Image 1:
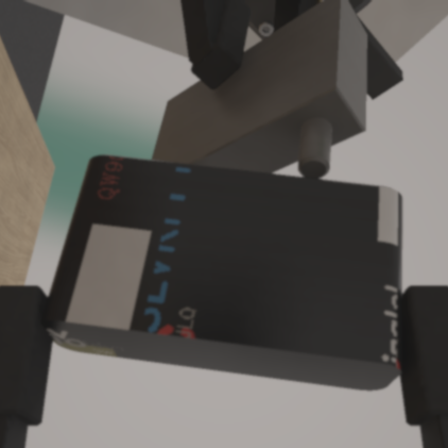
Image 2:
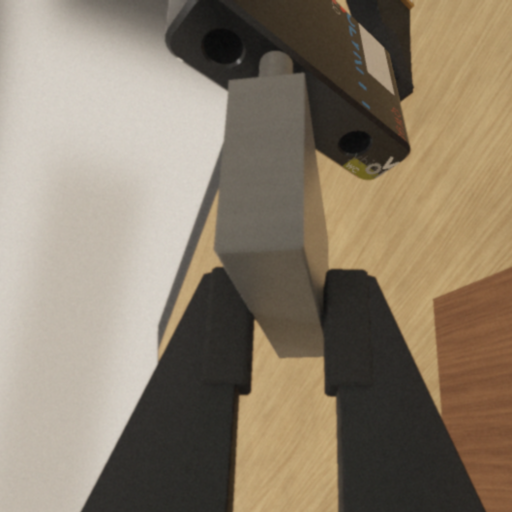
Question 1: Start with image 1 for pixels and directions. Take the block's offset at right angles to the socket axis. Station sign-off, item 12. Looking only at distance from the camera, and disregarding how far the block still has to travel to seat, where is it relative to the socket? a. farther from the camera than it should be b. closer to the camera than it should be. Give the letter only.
a

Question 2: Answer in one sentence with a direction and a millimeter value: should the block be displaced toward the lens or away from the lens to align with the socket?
It should be displaced 6.2 mm toward the lens.

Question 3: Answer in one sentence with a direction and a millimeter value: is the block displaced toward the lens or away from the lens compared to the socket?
It is displaced 6.2 mm away from the lens.

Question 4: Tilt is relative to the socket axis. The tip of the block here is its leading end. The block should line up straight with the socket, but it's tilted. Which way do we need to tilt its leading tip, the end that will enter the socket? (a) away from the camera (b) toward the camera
a

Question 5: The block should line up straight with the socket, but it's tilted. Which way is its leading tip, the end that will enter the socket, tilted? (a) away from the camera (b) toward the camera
b

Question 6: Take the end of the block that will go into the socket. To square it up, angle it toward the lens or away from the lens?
Away from the lens

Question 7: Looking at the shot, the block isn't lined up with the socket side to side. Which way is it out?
Left
